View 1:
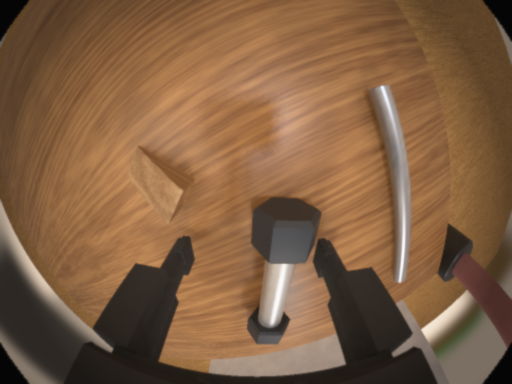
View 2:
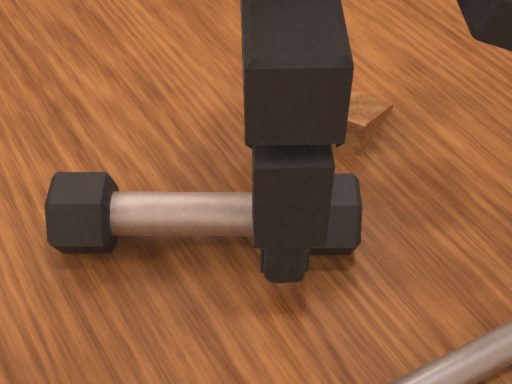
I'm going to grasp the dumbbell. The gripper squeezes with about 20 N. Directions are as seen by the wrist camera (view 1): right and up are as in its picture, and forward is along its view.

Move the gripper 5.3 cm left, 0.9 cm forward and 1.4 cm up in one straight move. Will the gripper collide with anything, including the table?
Yes.
